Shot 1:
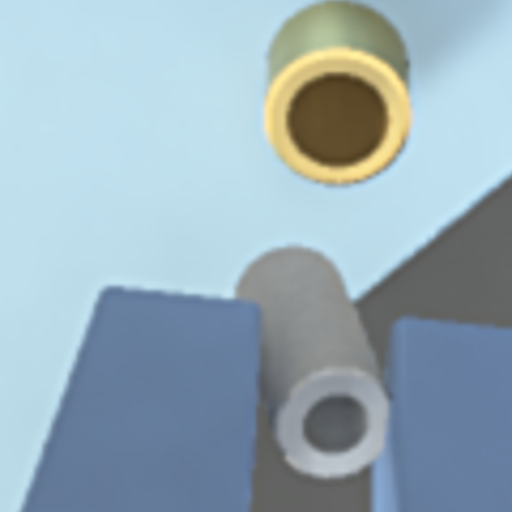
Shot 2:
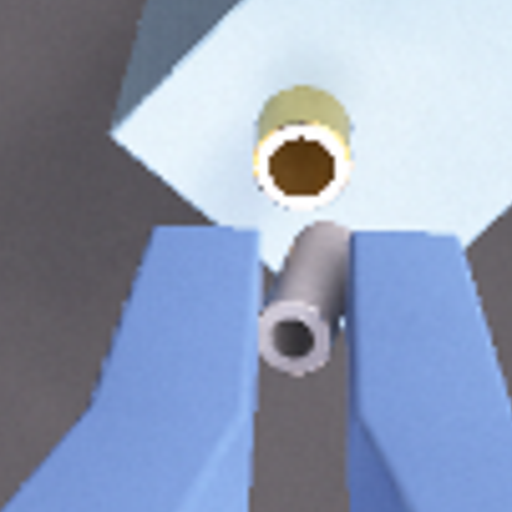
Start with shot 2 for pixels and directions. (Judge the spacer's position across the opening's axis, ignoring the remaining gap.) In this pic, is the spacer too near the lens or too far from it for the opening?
Too near
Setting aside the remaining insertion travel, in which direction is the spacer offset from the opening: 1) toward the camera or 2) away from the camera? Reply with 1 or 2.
1
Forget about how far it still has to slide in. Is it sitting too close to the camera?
Yes
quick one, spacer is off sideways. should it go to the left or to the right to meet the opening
to the left
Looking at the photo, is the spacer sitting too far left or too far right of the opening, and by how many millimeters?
Too far right, 2.5 mm
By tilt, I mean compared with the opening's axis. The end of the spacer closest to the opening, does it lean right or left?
It leans right.
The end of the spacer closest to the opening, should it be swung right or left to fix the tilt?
It should be swung left.
